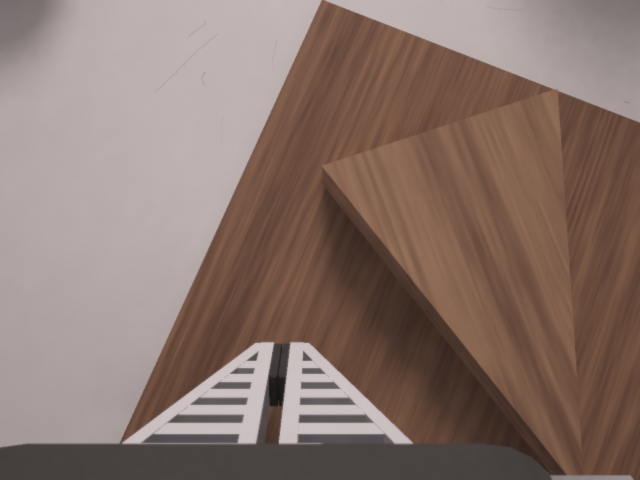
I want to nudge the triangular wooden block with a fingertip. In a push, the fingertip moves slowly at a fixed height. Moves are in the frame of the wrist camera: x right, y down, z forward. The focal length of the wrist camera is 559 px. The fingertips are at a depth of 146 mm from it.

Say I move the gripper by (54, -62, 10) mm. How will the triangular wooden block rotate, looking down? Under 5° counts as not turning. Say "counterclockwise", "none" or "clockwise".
clockwise
